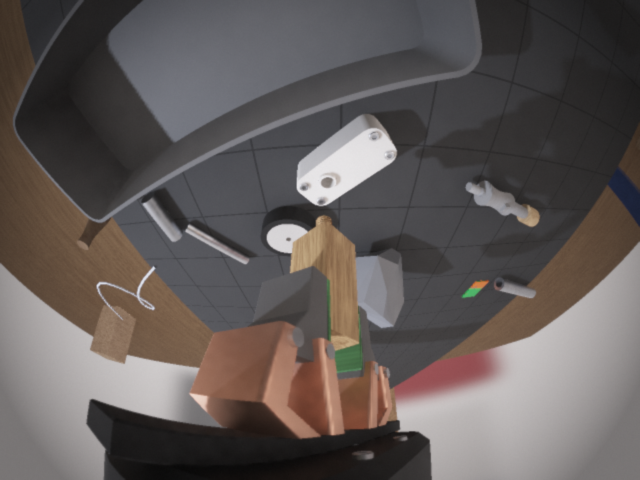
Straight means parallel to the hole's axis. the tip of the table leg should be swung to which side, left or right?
left

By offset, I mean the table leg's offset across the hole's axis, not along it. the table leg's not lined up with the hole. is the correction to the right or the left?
to the right

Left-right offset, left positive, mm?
3 mm

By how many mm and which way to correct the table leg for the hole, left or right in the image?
3 mm right

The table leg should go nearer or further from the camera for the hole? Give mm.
Nearer, 2 mm.

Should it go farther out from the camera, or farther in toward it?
Farther in toward the camera, 2 mm.

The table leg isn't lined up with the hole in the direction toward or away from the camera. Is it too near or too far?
Too far

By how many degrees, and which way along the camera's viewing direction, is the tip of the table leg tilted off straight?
5° away from the camera
